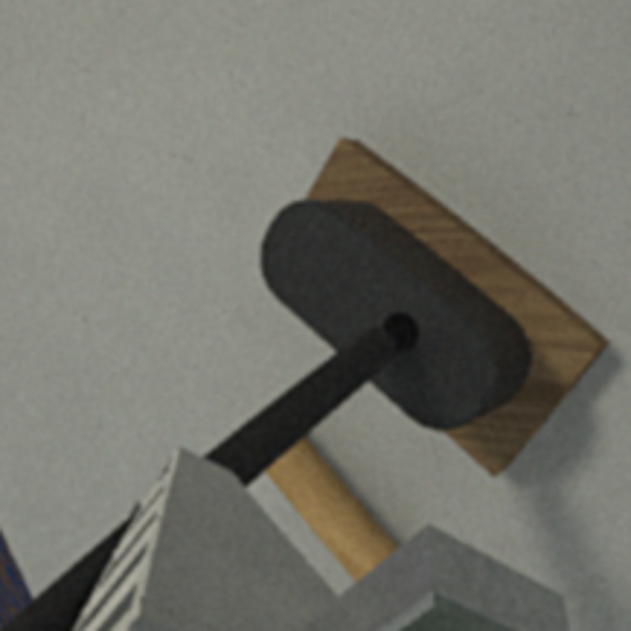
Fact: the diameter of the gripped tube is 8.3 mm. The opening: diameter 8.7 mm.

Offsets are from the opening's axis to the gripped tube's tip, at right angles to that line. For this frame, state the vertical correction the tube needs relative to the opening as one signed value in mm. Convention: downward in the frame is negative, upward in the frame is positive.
+1.6 mm
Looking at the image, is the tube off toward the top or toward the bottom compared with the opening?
It's off toward the bottom of the image.
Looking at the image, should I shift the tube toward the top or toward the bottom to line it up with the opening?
Shift it toward the top of the image.
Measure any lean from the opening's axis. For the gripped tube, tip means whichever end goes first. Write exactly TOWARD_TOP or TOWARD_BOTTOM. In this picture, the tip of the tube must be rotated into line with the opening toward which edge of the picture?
TOWARD_BOTTOM
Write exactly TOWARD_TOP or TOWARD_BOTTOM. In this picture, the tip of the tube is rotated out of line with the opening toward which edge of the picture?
TOWARD_TOP
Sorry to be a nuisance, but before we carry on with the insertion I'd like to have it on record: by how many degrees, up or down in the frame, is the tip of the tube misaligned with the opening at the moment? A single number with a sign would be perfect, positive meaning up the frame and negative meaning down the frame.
+14°
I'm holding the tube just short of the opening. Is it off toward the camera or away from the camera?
It's off away from the camera.
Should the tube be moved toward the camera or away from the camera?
toward the camera
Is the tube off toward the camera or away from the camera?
away from the camera
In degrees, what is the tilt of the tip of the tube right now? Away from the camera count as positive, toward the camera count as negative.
-5°
